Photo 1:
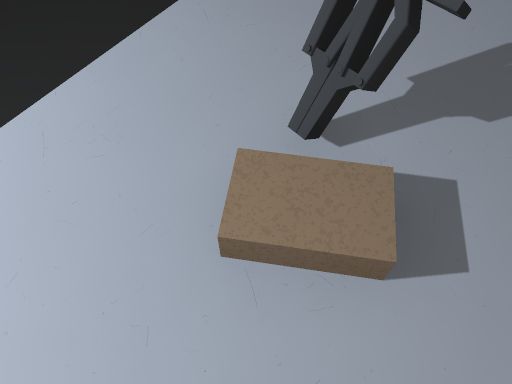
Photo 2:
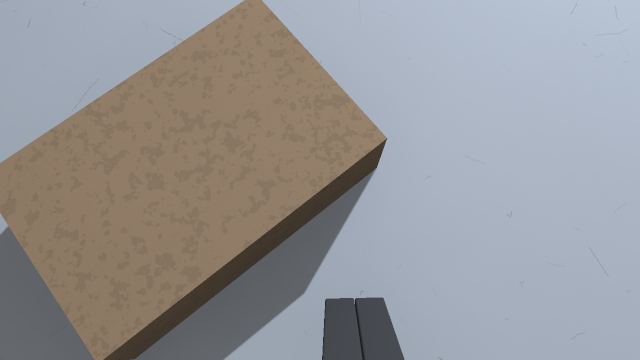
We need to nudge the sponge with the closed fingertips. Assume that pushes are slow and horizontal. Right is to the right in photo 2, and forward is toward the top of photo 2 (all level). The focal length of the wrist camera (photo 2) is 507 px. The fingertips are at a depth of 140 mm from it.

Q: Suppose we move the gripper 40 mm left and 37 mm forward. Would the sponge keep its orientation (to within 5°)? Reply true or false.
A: true
